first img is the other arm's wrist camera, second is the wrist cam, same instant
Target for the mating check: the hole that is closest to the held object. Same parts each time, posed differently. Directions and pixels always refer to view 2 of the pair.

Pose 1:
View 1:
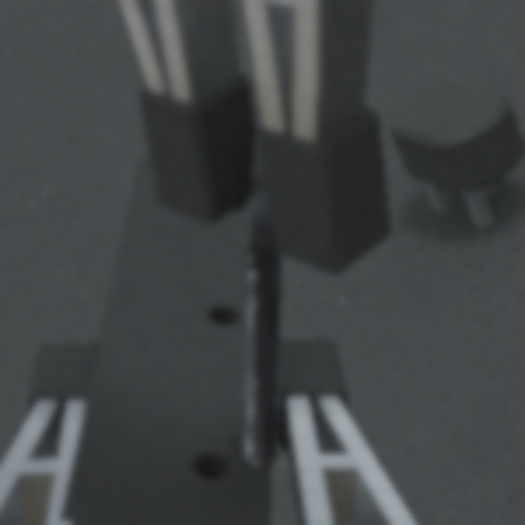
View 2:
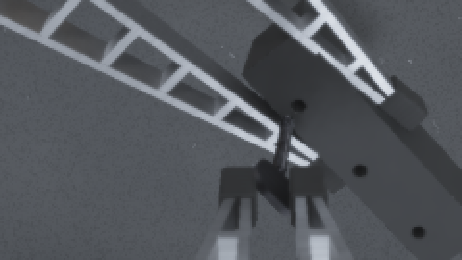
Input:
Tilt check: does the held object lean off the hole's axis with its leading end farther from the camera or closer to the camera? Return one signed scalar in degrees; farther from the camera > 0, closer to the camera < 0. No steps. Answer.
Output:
-1
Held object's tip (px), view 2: [287, 120]
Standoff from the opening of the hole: 0 mm

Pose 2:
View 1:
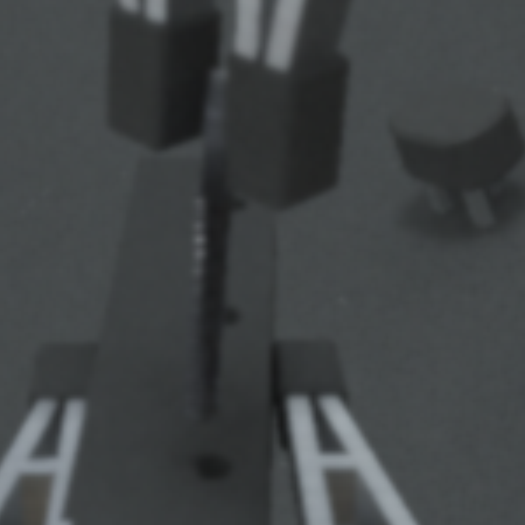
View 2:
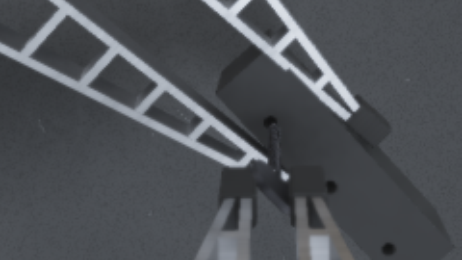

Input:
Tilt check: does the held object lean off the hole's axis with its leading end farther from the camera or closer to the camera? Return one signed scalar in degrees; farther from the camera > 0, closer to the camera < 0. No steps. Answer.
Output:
-6
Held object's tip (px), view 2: [273, 129]
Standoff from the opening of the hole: 7 mm

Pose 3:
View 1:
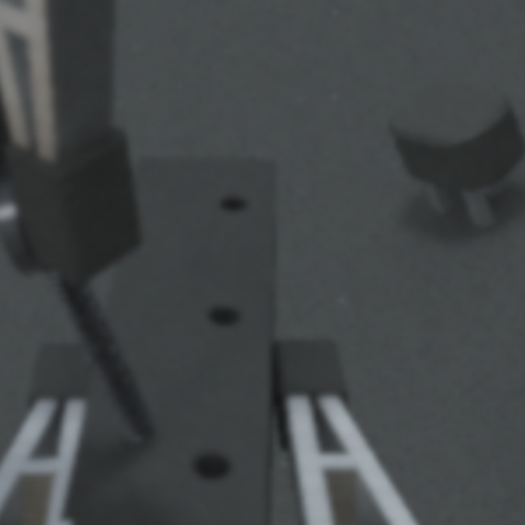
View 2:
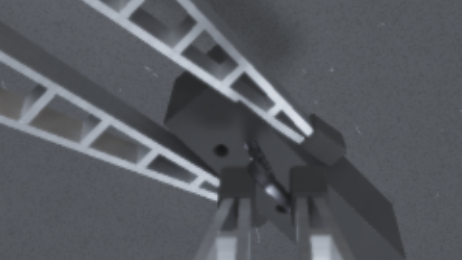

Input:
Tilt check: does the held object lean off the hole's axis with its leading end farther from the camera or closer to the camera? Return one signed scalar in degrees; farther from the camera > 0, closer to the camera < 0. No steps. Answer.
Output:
15
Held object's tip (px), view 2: [251, 145]
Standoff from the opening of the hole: 1 mm

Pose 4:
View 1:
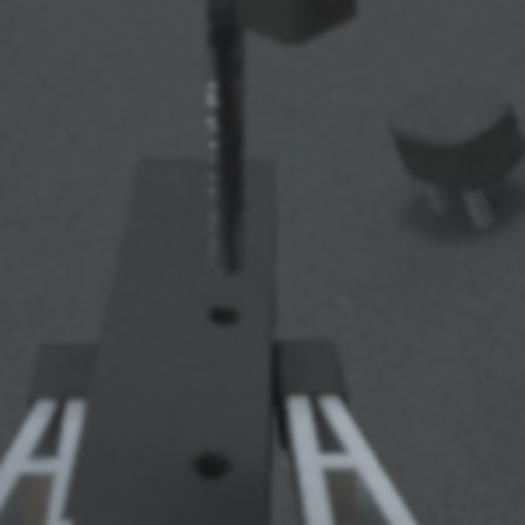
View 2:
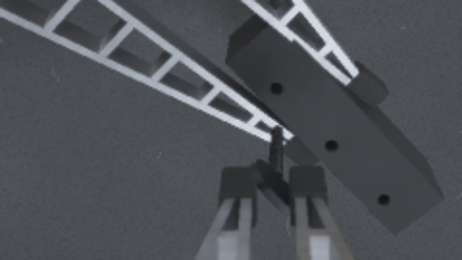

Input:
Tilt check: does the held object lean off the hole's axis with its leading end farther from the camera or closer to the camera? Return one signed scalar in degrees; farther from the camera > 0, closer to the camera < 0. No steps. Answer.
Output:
1
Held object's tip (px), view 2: [277, 131]
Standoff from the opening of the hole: 26 mm

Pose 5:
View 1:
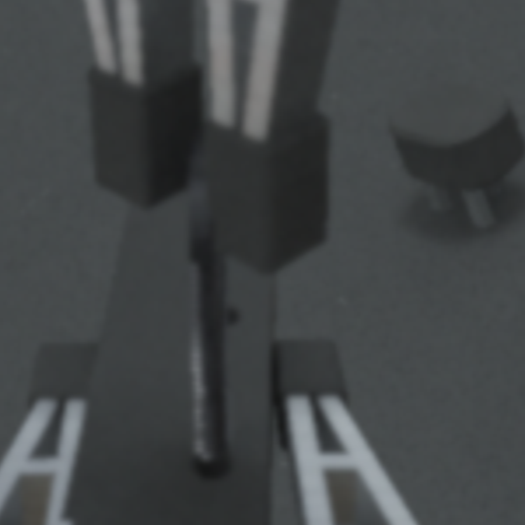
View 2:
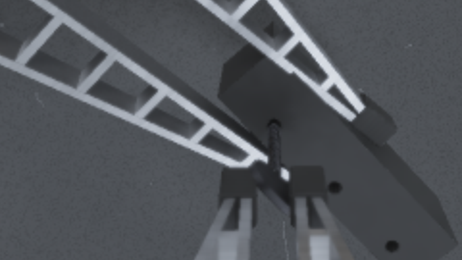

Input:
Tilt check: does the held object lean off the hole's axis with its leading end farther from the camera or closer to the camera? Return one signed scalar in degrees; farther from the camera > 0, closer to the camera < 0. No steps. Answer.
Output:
0
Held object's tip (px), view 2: [273, 129]
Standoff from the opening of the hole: 2 mm
